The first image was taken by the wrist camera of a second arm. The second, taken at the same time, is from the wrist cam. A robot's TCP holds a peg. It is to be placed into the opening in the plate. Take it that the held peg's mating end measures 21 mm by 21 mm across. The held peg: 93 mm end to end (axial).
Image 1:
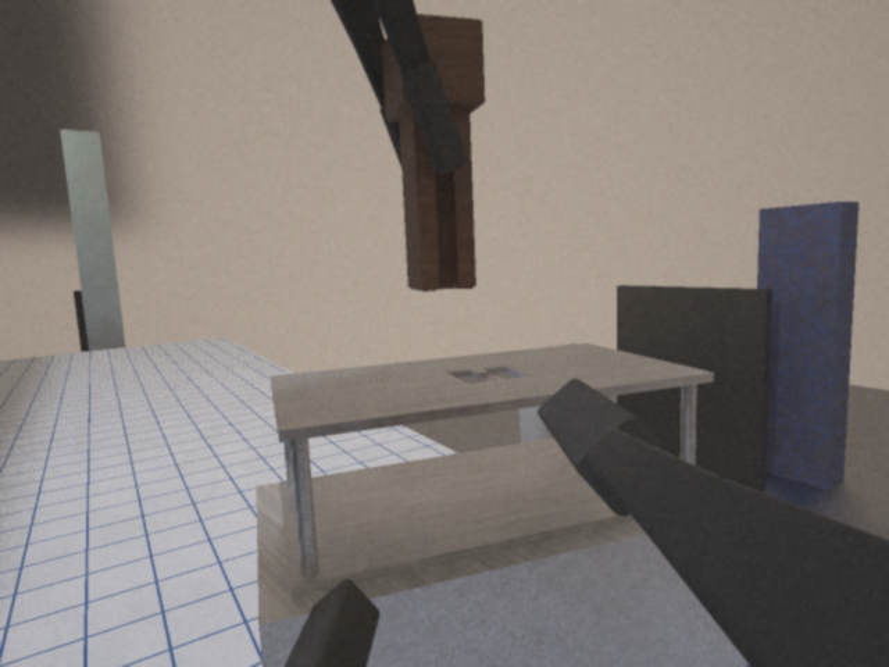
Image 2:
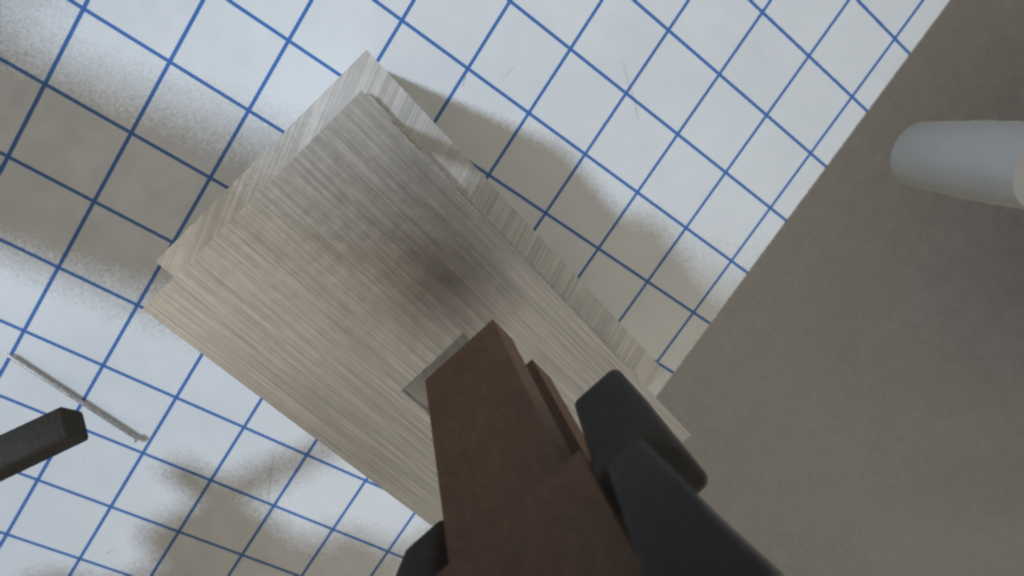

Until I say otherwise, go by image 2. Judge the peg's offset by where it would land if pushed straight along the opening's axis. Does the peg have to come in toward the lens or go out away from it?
out
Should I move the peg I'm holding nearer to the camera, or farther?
I should move it farther.
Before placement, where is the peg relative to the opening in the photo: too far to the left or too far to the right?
It's too far to the right.
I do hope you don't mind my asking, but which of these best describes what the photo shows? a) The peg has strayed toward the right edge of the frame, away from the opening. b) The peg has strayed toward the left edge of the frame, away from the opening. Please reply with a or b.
a
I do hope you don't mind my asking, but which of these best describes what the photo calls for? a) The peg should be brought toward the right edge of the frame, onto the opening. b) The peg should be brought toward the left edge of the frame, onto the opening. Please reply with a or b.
b
